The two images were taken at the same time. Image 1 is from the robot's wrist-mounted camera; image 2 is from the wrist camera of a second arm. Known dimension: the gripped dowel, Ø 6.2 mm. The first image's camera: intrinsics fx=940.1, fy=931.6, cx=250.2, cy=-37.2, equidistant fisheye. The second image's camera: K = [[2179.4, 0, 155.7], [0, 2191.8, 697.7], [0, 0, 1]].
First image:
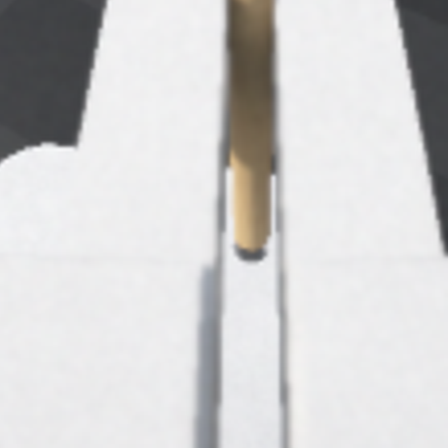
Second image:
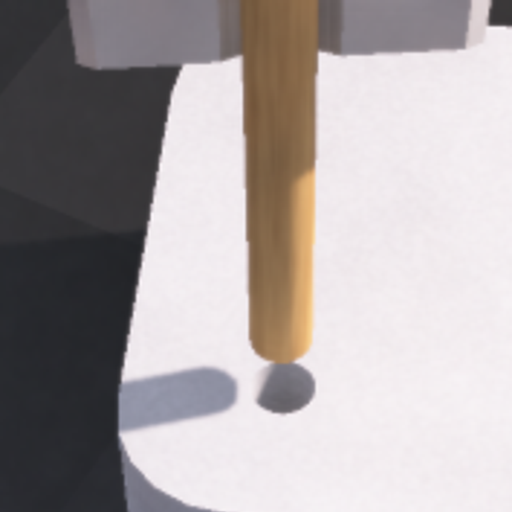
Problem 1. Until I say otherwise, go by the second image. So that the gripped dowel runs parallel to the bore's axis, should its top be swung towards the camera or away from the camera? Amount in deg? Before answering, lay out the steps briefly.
Tip at (281, 337)
30 mm back along its center line: (280, 126)
If it were straight, that would be at (278, 109)
The difference has a component of 16.2 px towards the camera
At about 8.77 px/mm, that's 16.2 / 8.77 = 1.8 mm
Its top leans asin(1.8 / 30) = 3° that way, so its tip points away from the camera
Answer: 3° away
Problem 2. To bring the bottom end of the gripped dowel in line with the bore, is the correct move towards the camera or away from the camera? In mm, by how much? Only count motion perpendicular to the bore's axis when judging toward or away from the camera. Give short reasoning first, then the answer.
The second image: tip at (281, 337), bore at (283, 387)
The first image: tip at (252, 234), bore at (251, 246)
Let g be the gap along the axis, d the offset away from the second image's camera, and s the offset to the right in the second image
s ≈ -0.1 mm
In the second image it looks 4.8 mm out along the axis: 0.61 g + 0.79 d = 4.8
In the first image it looks 2.1 mm out along the axis: 0.44 g - 0.9 d + 0.03 s = 2.1
Solving: g = 6.7 mm, d = 0.9 mm
Answer: 0.9 mm towards
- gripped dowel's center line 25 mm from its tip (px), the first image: (251, 150)
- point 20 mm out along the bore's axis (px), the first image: (251, 191)
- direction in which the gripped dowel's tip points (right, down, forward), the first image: [0.00, 0.73, 0.68]
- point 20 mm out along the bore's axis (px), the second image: (281, 250)
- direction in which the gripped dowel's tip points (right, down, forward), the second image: [0.05, 0.44, 0.90]
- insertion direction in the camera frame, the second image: [0.06, 0.50, 0.87]
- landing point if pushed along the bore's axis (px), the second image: (281, 380)
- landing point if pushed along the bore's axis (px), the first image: (252, 251)
